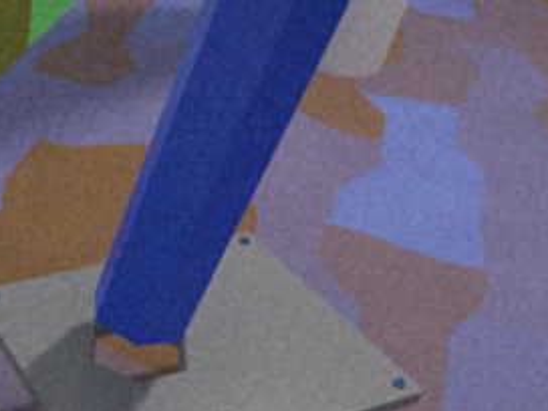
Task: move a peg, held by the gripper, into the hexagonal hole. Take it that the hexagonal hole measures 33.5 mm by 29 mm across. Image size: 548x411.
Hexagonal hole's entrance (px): (139, 347)
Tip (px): (135, 319)
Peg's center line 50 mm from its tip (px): (199, 171)
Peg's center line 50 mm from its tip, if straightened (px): (169, 173)
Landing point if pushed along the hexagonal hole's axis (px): (131, 336)
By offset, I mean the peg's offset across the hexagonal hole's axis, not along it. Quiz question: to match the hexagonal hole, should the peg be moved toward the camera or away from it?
Toward it
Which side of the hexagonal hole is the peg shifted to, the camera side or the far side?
The far side, 5 mm.
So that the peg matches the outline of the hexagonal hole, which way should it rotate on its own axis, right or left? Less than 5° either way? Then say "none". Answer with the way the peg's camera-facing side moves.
none
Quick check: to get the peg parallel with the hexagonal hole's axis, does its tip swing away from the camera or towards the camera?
Away
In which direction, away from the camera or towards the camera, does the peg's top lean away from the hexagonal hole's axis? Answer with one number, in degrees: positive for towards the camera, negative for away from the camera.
-6.7
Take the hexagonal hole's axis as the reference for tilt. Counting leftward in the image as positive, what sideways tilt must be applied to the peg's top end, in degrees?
9.2°
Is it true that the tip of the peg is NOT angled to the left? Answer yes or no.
no
